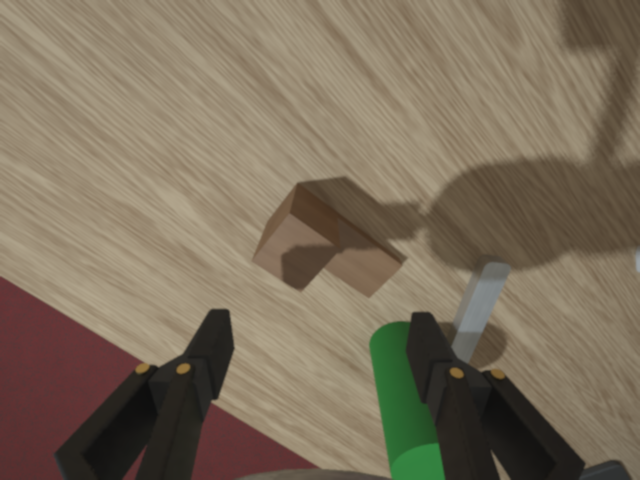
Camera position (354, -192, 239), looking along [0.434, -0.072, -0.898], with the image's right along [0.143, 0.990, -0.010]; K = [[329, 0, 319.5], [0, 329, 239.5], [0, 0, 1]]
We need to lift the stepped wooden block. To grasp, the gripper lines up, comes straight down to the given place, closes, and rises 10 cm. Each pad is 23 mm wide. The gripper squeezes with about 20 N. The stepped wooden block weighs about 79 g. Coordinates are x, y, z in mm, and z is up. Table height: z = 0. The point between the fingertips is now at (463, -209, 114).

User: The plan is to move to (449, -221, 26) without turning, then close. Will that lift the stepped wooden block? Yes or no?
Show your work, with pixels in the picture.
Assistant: Open fingertips: (242, 230) and (362, 232)
Their height above the table: 26 mm
Way in: clear.
The fingers overlap it by 37 mm from their tips.
Width at the pads: 54 mm
Once gripped, the pads press on it head-on.
Weight: about 79 g
Center of mass: (314, 240), 14 mm horizontally from the middle of where it's gripped
The pads can hold that.
Answer: Yes

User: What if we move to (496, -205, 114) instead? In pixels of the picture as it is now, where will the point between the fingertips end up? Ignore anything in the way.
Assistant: (337, 376)

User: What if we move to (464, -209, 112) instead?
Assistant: (320, 328)

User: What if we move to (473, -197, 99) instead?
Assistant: (345, 324)

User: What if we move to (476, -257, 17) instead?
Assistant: (263, 264)

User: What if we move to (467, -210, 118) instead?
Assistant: (319, 343)

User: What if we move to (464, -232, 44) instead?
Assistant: (287, 264)

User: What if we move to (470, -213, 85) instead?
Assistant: (315, 305)

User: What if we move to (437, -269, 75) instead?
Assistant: (210, 259)
